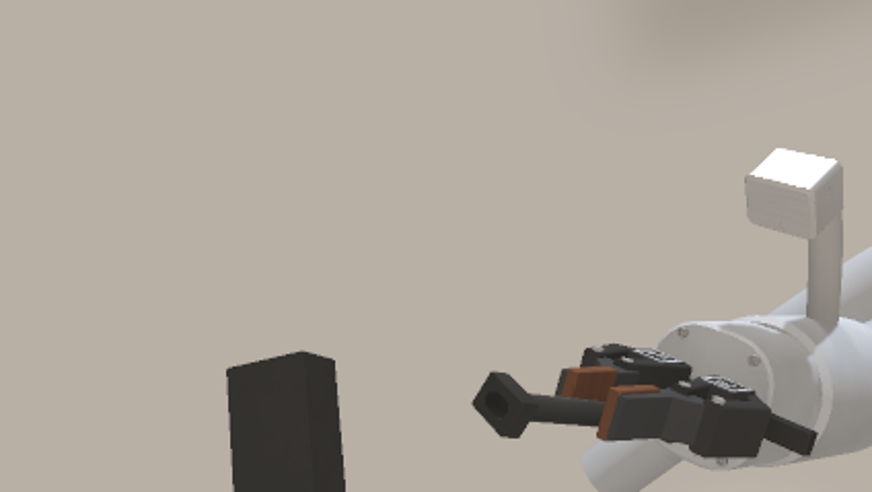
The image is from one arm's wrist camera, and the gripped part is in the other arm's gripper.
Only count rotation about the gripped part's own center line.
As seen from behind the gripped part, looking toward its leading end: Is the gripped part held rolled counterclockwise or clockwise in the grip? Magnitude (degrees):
Counterclockwise, 16°
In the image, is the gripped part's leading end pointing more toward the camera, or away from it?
Toward
